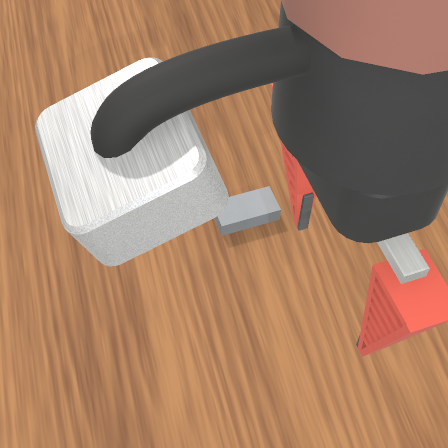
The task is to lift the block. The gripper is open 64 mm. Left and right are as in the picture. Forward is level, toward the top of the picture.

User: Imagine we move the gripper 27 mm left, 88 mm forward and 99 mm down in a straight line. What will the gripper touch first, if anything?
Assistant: The block
